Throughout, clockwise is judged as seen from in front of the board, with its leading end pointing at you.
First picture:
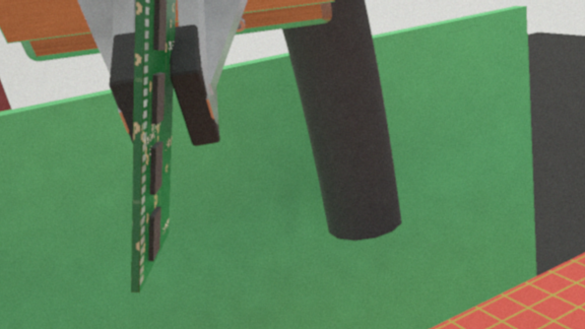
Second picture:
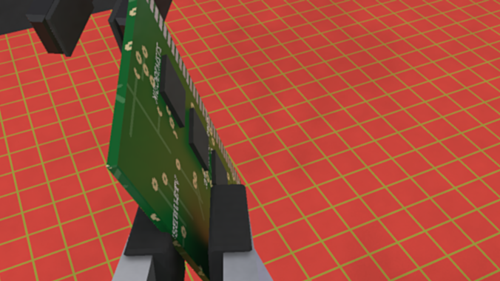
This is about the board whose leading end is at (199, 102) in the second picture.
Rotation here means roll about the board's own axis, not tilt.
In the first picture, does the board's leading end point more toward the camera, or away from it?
Toward
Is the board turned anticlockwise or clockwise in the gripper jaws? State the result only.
Clockwise
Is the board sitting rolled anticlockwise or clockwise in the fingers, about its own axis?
Clockwise
